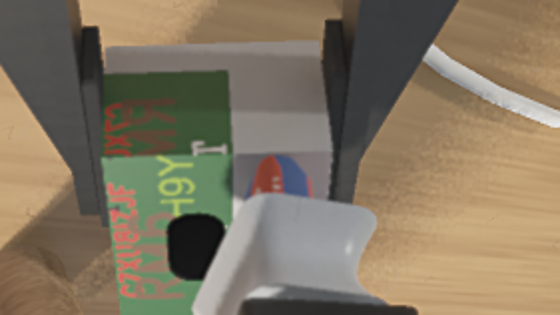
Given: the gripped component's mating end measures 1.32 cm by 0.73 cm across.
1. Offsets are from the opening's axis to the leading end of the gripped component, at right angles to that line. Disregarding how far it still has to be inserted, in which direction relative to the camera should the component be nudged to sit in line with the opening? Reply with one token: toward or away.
away

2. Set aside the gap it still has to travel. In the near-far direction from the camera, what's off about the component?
It's too near the camera.

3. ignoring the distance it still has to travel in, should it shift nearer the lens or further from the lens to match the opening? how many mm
further from the lens, 14 mm

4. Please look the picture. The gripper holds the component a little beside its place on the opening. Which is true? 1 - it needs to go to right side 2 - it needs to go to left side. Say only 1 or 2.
2

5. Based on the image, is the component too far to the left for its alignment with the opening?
No

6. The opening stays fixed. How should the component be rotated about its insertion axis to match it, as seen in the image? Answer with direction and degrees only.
counterclockwise 17 degrees

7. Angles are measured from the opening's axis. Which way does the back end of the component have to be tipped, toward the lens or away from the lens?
Toward the lens

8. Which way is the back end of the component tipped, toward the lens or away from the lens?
Away from the lens

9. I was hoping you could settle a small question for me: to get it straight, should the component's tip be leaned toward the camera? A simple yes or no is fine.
No
